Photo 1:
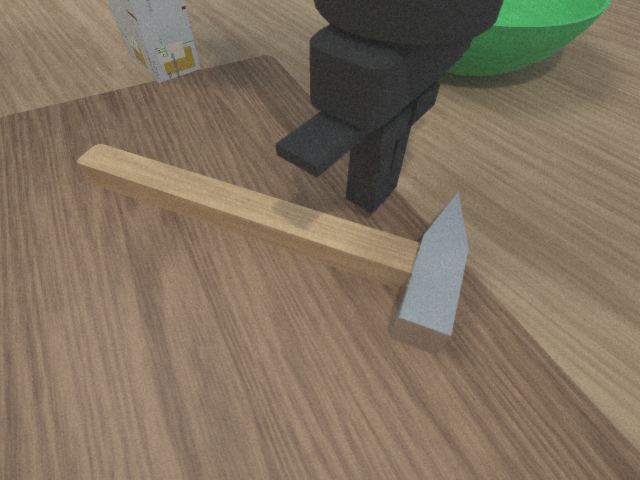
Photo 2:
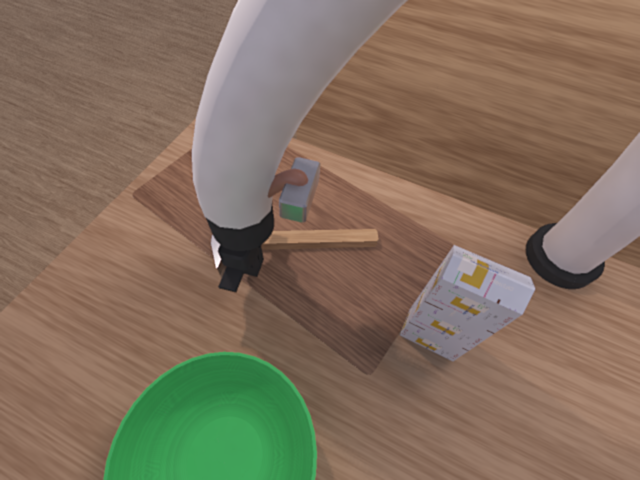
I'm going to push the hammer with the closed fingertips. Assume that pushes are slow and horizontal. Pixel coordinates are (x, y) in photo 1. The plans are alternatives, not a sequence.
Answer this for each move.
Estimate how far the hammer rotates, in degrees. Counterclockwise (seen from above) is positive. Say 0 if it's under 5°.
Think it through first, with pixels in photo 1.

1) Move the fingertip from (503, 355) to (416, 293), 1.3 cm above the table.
Center of mass: (403, 265)
Looking along the push, its line passes 1.1 cm left of the center of mass.
Pushing on the left turns it clockwise.
Answer: -18

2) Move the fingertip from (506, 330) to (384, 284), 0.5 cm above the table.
Center of mass: (403, 265)
Looking along the push, its line passes 1.1 cm left of the center of mass.
Pushing on the left turns it clockwise.
Answer: -19

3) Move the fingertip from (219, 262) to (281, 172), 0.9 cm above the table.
Center of mass: (403, 265)
Looking along the push, its line passes 8.2 cm left of the center of mass.
Pushing on the left turns it clockwise.
Answer: -33

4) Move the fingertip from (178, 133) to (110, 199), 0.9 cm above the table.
Center of mass: (403, 265)
Looking along the push, its line passes 15.7 cm right of the center of mass.
Pushing on the right turns it counterclockwise.
Answer: 15

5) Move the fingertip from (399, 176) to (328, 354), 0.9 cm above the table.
Center of mass: (403, 265)
Looking along the push, its line passes 1.8 cm right of the center of mass.
Pushing on the right turns it counterclockwise.
Answer: 70

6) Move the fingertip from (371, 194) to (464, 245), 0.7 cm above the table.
Center of mass: (403, 265)
Looking along the push, its line passes 3.1 cm left of the center of mass.
Pushing on the left turns it clockwise.
Answer: -27

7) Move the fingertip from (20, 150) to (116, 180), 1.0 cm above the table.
Center of mass: (403, 265)
Looking along the push, its line passes 0.3 cm right of the center of mass.
That leaves almost no lever to turn it.
Answer: 0
